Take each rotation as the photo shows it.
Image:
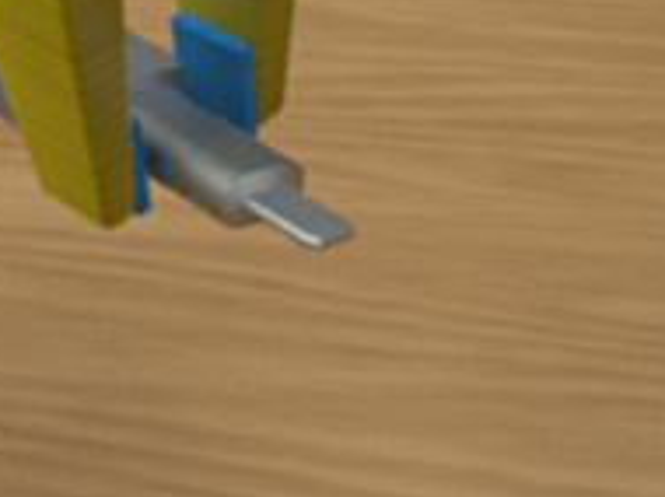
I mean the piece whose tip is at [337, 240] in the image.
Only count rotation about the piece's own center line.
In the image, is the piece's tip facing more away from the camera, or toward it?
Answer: toward

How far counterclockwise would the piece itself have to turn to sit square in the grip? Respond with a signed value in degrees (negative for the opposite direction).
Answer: +18
